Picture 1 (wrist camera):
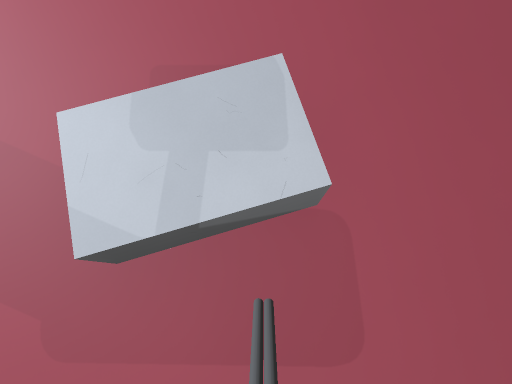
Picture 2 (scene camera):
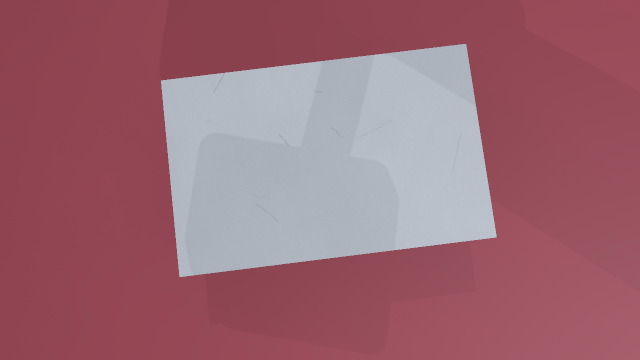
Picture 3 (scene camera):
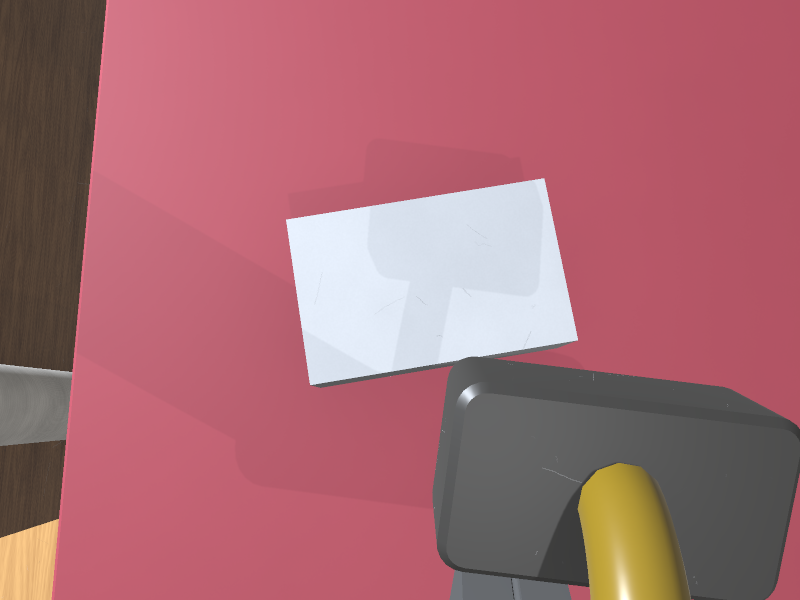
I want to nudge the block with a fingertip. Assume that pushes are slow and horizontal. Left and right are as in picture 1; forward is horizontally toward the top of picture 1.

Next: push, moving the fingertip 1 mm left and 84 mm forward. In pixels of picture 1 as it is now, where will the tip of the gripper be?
(261, 118)

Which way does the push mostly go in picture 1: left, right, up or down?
up

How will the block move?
It slides, and turns counterclockwise by about 40° (seen from above).

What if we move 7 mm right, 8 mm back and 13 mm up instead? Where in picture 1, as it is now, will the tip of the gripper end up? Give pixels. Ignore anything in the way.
(285, 355)
